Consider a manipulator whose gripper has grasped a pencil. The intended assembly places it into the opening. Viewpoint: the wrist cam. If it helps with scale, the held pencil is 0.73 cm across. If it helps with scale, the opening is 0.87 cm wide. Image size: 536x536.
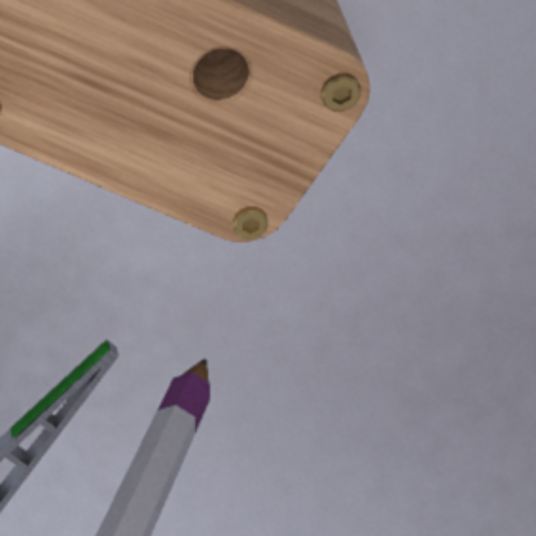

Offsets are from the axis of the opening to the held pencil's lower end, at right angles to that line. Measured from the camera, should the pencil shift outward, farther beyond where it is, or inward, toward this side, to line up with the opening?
Inward
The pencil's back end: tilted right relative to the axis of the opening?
no
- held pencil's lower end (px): (204, 360)
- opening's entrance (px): (220, 75)
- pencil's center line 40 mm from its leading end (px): (135, 509)
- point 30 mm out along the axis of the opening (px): (232, 163)
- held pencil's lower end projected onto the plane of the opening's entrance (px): (201, 315)
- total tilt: 17 degrees
